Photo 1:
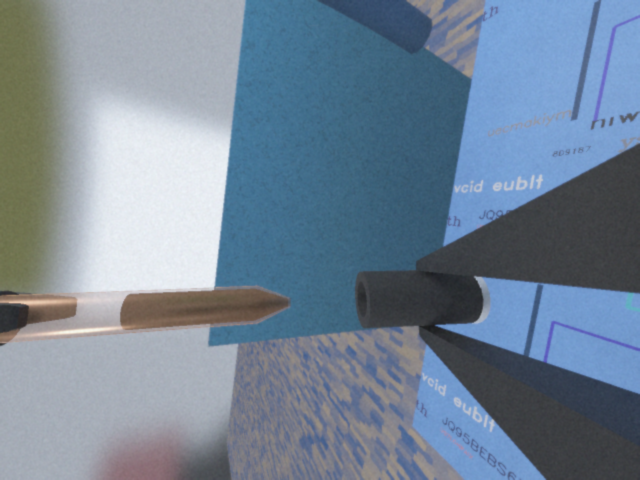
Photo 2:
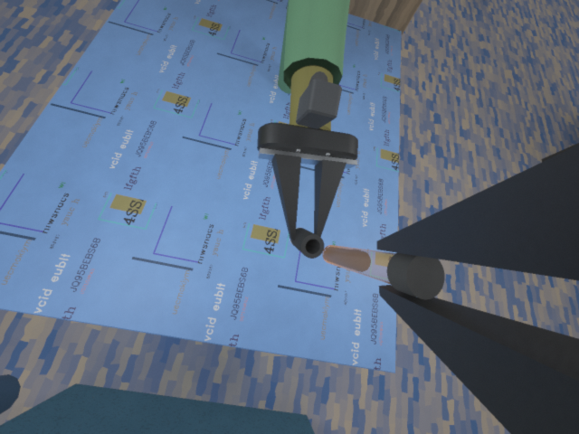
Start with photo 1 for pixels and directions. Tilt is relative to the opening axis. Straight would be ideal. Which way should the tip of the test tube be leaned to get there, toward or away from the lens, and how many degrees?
Toward the lens, 9°
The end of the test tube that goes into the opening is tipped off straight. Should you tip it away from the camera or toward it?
toward
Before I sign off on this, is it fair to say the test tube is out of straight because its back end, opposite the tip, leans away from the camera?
No
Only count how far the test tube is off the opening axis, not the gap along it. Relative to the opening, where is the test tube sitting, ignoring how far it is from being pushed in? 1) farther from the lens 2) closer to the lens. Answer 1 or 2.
2
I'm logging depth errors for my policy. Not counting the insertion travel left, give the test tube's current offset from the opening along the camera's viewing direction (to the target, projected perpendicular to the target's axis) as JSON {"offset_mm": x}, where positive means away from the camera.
{"offset_mm": -2}
